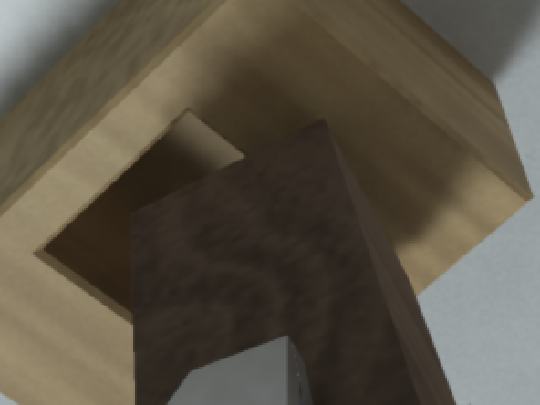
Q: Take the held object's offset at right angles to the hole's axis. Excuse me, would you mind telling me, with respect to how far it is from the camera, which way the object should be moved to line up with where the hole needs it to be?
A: Farther from the camera

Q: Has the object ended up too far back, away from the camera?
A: No

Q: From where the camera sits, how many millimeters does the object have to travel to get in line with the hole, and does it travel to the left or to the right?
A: 9 mm, to the left

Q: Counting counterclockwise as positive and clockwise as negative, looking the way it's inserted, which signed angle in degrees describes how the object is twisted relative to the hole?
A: -21°

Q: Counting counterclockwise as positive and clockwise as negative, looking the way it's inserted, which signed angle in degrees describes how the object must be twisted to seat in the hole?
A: 21°

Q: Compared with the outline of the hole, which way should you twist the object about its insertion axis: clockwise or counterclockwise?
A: Twist it counterclockwise.

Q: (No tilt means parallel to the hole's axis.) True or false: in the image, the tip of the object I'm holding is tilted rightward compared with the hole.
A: False

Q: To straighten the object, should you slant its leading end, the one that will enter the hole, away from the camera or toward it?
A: toward
